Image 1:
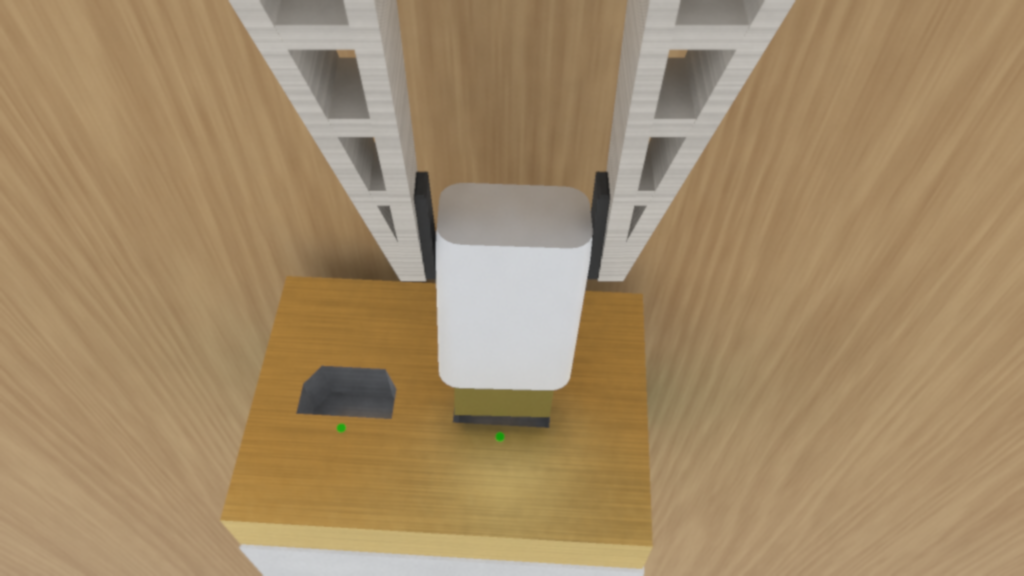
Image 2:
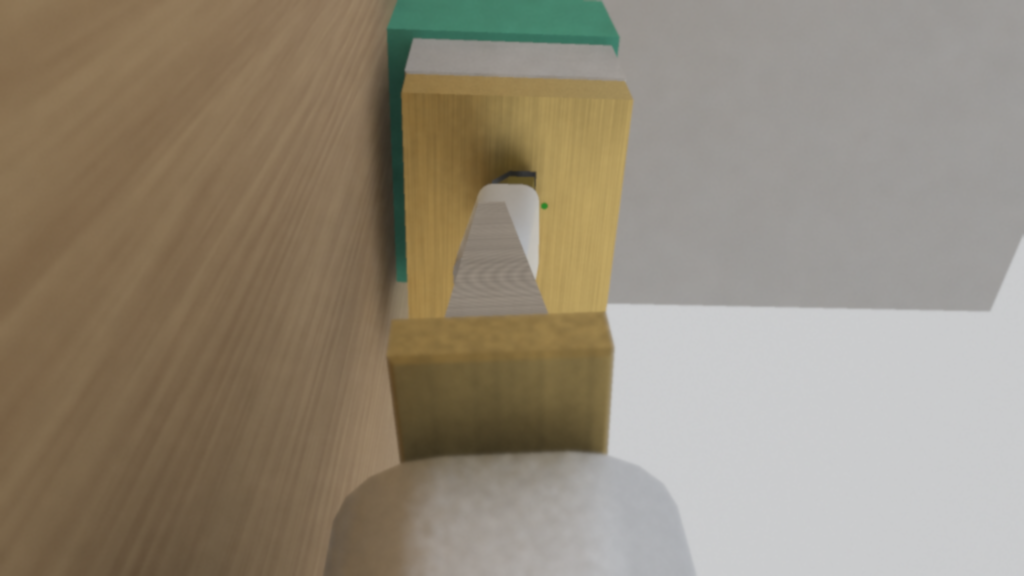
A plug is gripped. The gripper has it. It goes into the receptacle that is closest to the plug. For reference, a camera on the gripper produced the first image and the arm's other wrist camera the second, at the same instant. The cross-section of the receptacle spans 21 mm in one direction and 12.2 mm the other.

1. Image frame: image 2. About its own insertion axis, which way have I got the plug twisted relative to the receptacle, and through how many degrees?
Counterclockwise, through 3 degrees.
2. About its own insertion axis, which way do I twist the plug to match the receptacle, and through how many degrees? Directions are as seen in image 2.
Clockwise, through 3 degrees.
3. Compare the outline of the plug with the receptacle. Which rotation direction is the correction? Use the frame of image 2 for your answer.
Clockwise
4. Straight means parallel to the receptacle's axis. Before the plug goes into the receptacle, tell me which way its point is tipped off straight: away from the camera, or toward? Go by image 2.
Away
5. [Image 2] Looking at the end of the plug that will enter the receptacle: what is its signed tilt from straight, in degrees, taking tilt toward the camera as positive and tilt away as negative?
-3°
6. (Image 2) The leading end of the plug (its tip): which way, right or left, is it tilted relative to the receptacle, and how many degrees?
Right, 8°
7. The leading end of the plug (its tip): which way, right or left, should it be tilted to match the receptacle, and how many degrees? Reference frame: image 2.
Left, 8°
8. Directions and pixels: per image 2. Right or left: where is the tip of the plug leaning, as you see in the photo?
right
